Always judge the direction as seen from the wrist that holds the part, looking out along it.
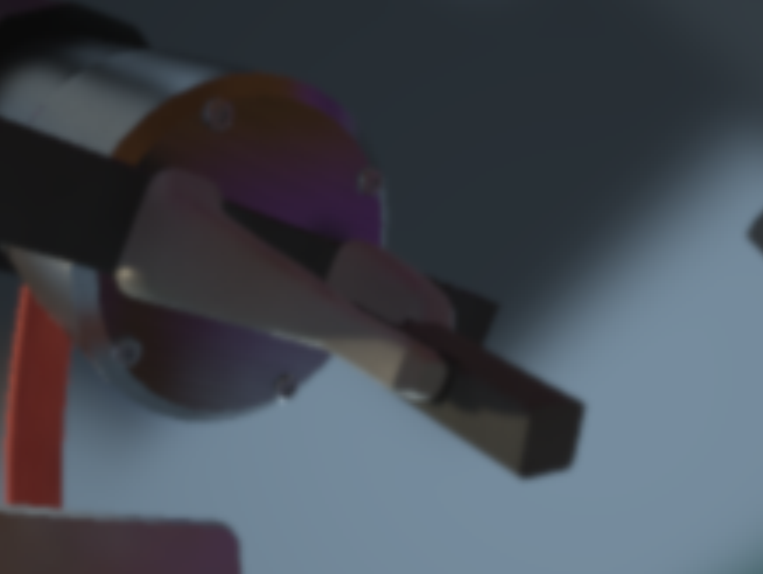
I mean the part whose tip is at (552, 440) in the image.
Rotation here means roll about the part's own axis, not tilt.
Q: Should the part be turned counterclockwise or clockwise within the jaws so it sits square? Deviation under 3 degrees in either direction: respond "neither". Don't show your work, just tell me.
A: counterclockwise
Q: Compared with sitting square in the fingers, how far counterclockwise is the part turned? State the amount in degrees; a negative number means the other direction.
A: -19
